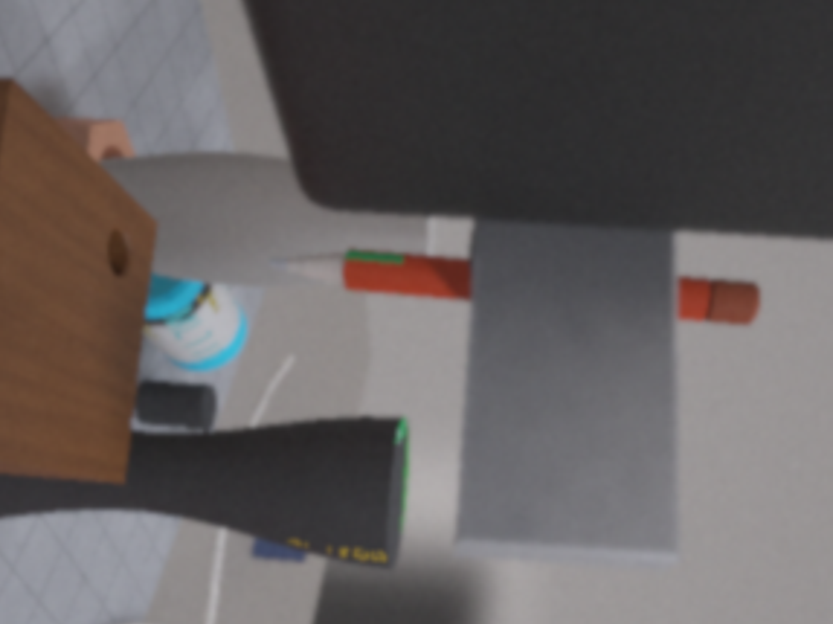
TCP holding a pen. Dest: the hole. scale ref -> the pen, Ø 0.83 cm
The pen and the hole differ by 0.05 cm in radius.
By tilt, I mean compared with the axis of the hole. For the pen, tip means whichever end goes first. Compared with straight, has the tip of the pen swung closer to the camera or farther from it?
farther
